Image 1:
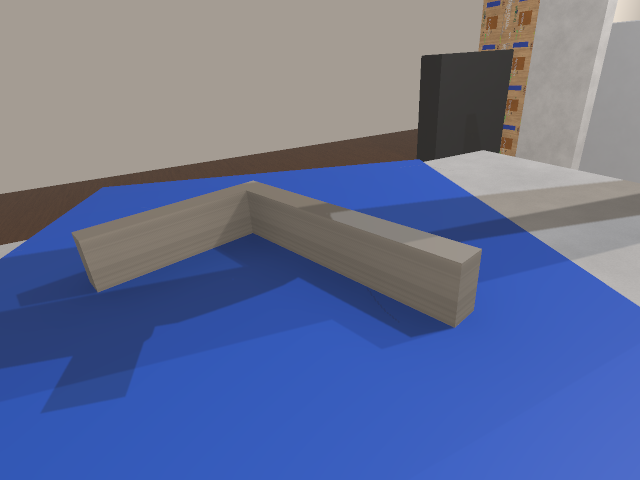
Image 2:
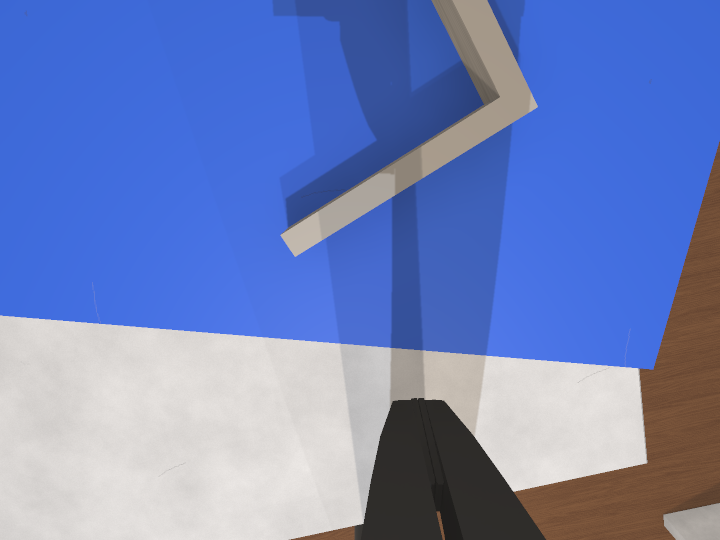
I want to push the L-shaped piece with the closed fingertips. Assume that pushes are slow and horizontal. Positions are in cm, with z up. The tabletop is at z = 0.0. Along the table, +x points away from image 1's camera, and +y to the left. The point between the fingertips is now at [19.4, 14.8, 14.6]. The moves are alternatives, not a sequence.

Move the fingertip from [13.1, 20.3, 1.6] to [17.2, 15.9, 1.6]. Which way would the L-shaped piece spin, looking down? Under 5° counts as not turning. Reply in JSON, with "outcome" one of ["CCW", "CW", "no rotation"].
{"outcome": "CCW"}

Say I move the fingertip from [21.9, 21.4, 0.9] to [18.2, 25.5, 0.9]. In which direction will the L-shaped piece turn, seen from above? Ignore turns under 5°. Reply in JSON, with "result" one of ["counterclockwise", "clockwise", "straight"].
{"result": "clockwise"}

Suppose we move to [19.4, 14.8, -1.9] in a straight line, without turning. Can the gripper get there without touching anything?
No.

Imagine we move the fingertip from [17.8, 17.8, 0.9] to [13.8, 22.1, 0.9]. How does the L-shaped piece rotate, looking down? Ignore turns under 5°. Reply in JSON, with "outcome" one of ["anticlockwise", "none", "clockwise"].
{"outcome": "clockwise"}

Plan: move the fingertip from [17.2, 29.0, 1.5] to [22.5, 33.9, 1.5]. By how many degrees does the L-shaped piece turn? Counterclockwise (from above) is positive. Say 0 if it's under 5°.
-20

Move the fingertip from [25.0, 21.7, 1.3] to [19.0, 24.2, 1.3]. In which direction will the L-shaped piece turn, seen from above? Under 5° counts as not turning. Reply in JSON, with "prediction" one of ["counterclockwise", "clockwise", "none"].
{"prediction": "clockwise"}

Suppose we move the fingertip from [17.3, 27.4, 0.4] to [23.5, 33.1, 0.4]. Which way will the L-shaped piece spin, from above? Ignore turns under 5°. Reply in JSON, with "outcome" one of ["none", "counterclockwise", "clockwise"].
{"outcome": "clockwise"}
